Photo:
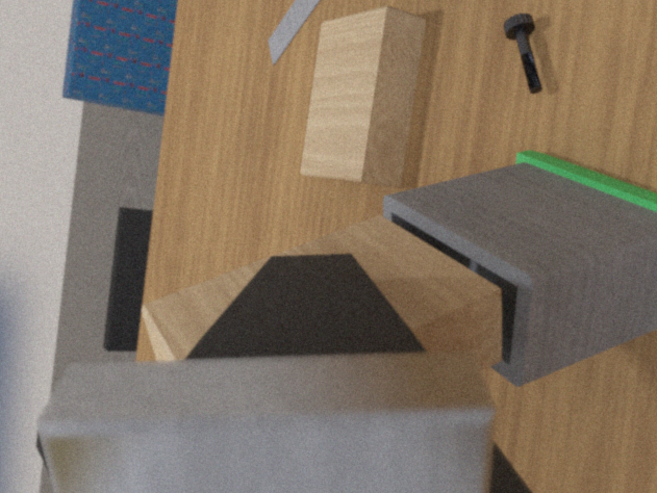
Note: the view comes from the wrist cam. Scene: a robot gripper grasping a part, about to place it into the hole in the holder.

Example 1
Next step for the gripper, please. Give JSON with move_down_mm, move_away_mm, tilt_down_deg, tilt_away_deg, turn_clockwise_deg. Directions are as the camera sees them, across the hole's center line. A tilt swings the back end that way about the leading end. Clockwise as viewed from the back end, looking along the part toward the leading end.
{"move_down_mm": 1.0, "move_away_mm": 0.7, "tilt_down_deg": -5, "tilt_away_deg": -4, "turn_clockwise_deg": 0}
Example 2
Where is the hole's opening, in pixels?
(445, 282)
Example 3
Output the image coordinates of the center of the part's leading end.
(438, 279)
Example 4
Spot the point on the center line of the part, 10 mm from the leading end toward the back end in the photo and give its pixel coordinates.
(406, 294)
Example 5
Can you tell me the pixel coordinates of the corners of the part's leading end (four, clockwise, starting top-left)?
(385, 218), (501, 288), (502, 353), (391, 273)
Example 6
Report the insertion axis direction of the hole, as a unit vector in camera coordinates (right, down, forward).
[0.88, -0.22, 0.41]
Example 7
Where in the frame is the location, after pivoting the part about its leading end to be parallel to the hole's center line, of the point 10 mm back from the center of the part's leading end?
(405, 290)
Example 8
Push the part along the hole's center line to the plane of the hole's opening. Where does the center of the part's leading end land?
(445, 277)
